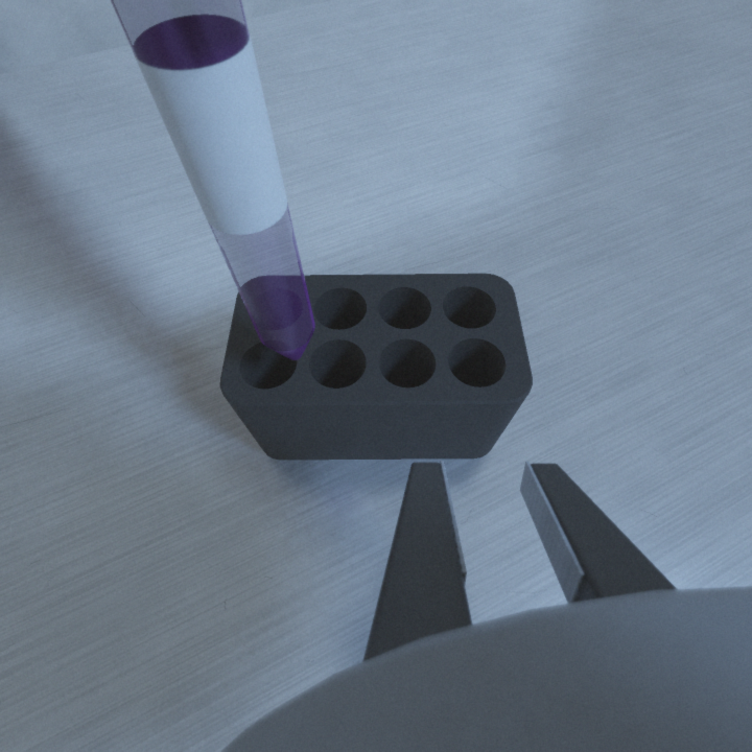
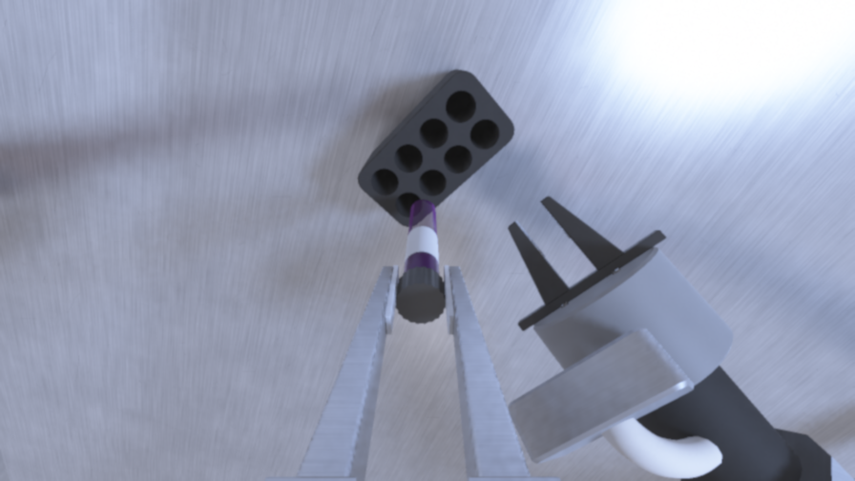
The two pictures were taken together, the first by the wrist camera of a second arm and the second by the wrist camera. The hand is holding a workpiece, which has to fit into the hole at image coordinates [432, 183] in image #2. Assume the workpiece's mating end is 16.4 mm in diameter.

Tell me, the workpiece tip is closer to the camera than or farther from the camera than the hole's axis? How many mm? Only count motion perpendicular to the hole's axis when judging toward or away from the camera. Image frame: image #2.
Farther, 11.0 mm
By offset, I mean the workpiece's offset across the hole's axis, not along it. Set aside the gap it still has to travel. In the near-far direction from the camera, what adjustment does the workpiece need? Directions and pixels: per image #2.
Move it nearer the camera.
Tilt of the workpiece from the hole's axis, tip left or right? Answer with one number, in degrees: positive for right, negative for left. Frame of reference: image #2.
0
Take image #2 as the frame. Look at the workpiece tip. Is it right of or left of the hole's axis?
Left
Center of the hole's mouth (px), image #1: [337, 363]
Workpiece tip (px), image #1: [295, 354]
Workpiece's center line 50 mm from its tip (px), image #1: [253, 229]
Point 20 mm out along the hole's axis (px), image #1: [331, 328]
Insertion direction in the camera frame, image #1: [0.01, 0.48, 0.88]
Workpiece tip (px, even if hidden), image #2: [423, 203]
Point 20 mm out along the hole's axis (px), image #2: [433, 192]
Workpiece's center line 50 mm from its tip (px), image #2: [422, 235]
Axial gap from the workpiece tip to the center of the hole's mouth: 11.0 mm
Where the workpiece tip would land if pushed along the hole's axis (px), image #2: [423, 197]
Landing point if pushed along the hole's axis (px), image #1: [301, 372]
